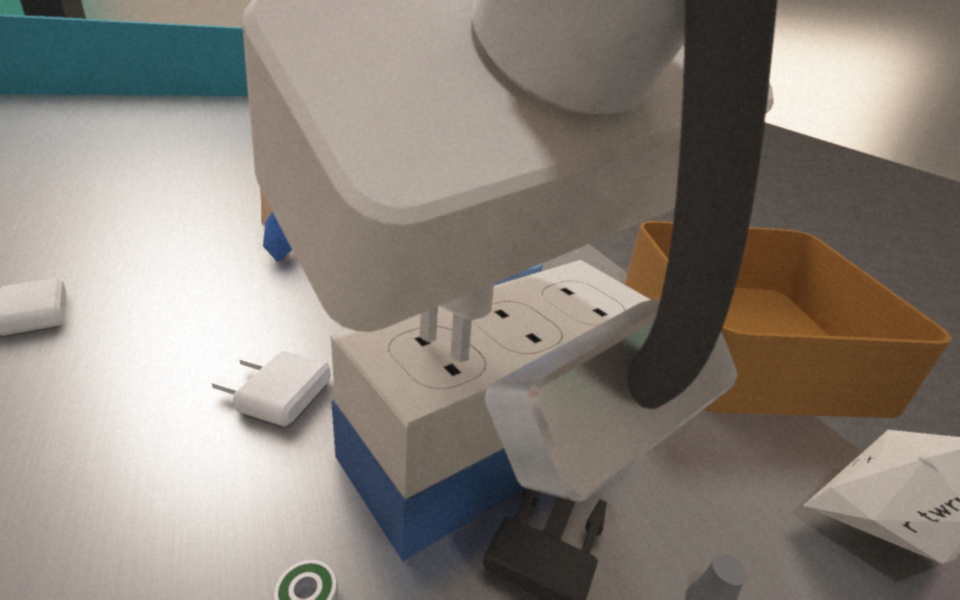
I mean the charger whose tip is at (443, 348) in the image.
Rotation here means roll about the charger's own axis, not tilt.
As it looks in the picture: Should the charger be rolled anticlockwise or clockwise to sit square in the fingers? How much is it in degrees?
clockwise, 3°

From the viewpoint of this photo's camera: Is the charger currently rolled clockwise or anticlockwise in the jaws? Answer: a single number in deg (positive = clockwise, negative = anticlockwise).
-3

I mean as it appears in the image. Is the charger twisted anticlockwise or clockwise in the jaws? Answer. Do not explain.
anticlockwise
